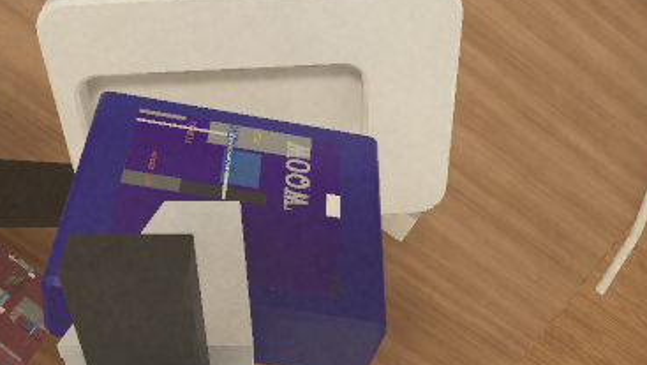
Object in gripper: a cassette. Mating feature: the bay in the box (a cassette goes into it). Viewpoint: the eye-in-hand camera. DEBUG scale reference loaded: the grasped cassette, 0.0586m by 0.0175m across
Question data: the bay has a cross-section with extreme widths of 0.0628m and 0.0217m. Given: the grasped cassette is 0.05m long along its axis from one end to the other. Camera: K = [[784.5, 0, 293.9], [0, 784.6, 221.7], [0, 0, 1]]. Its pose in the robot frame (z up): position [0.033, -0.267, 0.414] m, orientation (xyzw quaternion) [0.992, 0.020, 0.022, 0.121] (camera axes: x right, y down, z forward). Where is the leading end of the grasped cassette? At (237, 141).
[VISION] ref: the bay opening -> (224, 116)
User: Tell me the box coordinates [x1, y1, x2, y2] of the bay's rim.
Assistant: [74, 66, 364, 163]

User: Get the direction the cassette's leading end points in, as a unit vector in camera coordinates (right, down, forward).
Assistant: [0.04, -0.74, 0.67]

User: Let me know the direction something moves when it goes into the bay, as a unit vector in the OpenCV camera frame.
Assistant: [-0.02, -0.63, 0.78]

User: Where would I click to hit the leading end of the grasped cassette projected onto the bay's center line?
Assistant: (221, 140)

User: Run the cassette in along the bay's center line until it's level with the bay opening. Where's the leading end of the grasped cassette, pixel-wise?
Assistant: (239, 117)

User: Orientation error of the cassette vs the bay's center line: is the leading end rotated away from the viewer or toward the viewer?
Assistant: Toward

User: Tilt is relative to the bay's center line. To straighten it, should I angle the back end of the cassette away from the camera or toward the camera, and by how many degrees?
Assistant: Toward the camera, 9.5 degrees

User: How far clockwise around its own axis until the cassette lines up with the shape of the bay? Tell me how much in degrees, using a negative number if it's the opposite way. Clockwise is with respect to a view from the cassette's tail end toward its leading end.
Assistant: -13.7

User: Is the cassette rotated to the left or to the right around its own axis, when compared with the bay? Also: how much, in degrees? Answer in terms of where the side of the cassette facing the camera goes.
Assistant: Right, 13.7°

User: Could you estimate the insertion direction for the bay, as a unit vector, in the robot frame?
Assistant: [0.00, 0.42, -0.91]

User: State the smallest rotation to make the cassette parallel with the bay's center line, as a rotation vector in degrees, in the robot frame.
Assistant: [-9, 2, 1]

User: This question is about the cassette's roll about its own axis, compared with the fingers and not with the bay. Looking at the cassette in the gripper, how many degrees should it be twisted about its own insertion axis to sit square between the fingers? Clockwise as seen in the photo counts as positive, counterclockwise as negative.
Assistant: -11.2°

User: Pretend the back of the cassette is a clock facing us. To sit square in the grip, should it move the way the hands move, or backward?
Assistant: It should move backward, 11.2°.

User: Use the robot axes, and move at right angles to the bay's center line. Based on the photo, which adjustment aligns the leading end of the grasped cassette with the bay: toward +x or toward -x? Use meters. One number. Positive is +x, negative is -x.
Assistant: -0.0034

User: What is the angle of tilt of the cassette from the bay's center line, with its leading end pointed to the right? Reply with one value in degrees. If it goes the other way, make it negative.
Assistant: 2.0

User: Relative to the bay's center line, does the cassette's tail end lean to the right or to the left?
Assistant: Left

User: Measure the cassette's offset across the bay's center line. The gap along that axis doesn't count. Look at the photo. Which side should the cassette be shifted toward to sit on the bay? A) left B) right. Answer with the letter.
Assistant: A

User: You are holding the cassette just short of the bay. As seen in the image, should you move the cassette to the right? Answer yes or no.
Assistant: No

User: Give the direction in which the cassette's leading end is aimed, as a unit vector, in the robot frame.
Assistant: [0.05, 0.56, -0.83]
